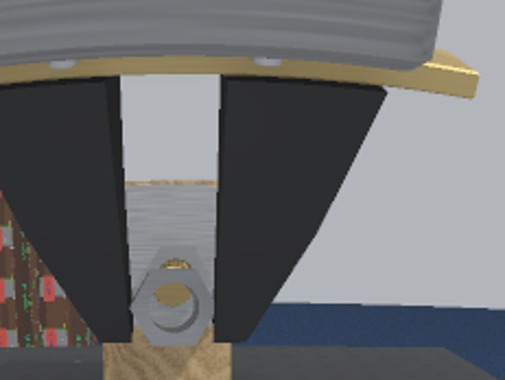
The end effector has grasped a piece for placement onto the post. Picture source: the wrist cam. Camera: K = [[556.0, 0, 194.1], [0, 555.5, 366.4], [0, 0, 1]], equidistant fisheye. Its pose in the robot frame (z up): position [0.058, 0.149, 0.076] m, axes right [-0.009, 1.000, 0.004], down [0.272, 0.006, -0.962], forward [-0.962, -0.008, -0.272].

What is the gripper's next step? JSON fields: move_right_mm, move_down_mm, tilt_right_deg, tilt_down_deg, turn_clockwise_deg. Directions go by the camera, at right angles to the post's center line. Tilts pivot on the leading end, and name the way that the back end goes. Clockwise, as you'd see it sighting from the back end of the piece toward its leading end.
{"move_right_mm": 0.0, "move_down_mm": -3.3, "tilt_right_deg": -8, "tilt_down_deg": 4, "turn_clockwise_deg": 0}
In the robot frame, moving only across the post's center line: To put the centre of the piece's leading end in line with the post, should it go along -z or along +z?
+z
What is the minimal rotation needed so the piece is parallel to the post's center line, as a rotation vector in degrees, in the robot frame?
[0, 4, -8]
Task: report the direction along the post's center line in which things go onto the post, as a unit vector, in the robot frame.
[-1.00, 0.00, 0.00]
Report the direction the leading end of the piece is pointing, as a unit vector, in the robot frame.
[-0.99, -0.14, -0.08]
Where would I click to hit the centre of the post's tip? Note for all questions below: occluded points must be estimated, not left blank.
(172,286)
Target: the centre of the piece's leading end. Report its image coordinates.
(170,304)
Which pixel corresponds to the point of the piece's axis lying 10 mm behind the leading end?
(174,307)
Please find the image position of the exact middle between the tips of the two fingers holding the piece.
(172,332)
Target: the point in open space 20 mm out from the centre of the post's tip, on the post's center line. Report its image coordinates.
(168,297)
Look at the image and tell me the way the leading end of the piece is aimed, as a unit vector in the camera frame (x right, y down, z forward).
[-0.13, -0.20, 0.97]
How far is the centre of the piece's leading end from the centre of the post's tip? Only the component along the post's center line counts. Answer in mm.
Unclear when looking along the axis: probably 4 to 21 mm. A side view would settle it.
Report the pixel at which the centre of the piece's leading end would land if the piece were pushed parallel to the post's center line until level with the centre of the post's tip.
(172,298)
